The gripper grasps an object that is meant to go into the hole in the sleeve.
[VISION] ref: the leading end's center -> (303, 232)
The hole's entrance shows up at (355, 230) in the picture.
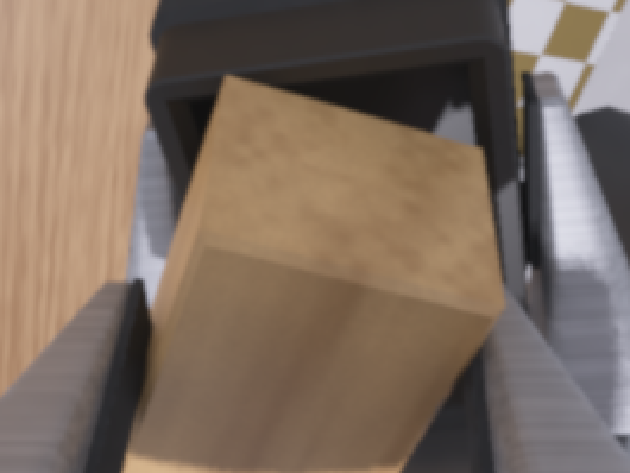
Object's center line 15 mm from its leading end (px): (298, 315)
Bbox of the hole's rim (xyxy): [185, 73, 497, 354]
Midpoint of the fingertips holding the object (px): (303, 303)
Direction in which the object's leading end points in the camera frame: [0.01, -0.64, 0.77]
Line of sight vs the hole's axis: 42°
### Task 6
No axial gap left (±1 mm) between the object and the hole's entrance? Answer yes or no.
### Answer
Yes
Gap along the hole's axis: 0 mm
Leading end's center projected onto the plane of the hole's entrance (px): (303, 231)
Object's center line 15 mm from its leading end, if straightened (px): (298, 315)
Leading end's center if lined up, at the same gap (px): (355, 231)
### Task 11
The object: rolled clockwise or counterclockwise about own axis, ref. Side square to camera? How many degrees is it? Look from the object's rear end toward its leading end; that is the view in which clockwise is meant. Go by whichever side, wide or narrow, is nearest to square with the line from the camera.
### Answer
15° clockwise
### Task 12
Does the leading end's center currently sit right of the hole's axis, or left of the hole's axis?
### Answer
Left
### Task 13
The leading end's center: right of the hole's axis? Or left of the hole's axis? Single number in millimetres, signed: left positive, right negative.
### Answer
7
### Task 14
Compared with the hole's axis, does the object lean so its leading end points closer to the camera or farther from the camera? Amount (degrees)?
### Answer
0°
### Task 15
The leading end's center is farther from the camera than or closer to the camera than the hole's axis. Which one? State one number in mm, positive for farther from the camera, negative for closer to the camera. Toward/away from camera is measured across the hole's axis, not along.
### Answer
1
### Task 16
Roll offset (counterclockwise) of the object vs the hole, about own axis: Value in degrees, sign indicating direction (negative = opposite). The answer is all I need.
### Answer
-29
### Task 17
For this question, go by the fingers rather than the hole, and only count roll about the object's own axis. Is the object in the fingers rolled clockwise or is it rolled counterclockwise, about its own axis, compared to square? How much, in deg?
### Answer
20° clockwise
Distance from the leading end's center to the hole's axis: 7 mm
